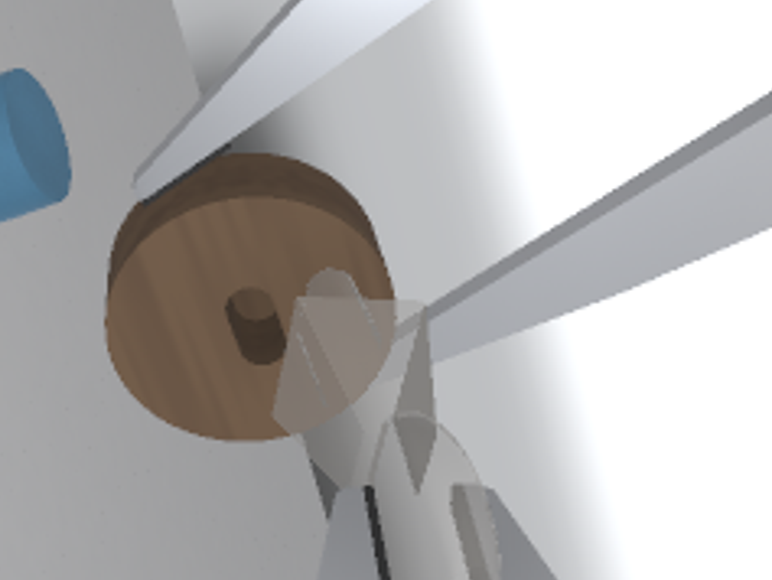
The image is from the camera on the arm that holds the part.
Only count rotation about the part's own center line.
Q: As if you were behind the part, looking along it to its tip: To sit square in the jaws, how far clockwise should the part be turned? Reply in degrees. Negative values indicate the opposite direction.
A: -10
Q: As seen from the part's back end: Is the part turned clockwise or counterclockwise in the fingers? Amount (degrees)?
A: 10° clockwise
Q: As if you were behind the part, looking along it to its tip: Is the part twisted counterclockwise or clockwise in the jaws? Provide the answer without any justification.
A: Clockwise
